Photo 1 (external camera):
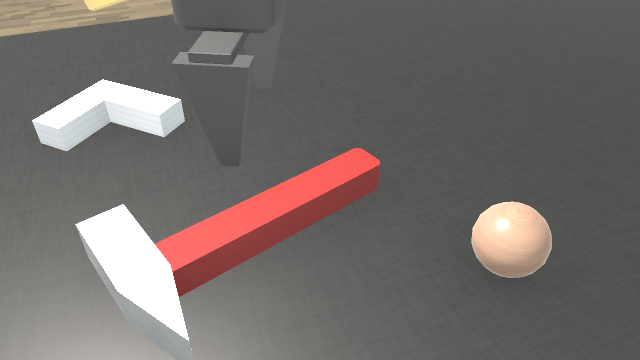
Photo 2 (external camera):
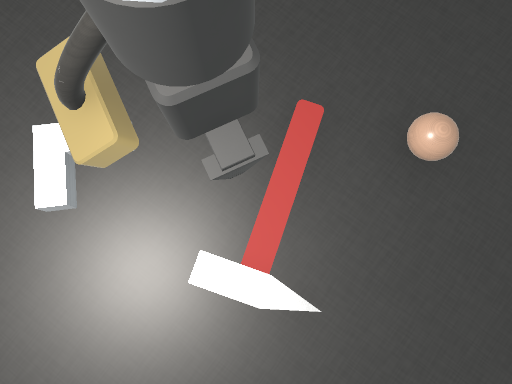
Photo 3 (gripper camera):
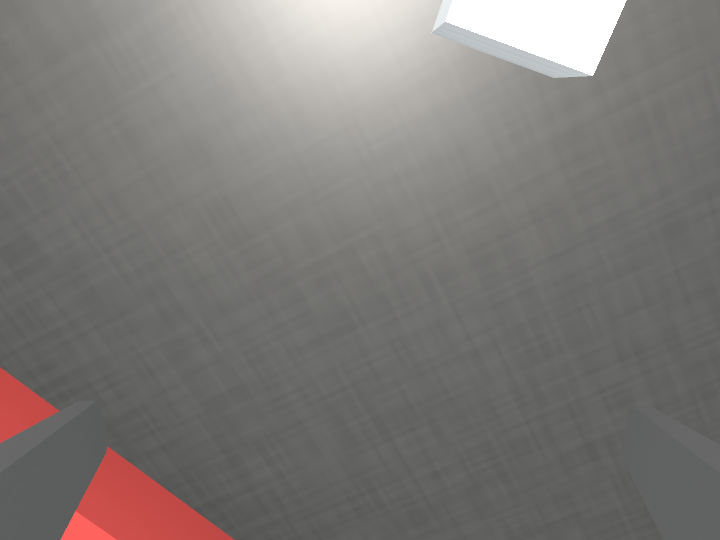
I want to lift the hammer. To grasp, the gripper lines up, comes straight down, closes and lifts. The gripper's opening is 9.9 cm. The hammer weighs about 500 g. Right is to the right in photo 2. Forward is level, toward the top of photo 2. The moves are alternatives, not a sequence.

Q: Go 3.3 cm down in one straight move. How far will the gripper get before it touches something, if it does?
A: About 2.8 cm

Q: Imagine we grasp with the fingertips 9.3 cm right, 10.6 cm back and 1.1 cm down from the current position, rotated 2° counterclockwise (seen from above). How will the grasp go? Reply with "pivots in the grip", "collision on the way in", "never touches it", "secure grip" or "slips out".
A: collision on the way in

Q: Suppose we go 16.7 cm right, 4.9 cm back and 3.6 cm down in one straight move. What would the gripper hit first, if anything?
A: The hammer
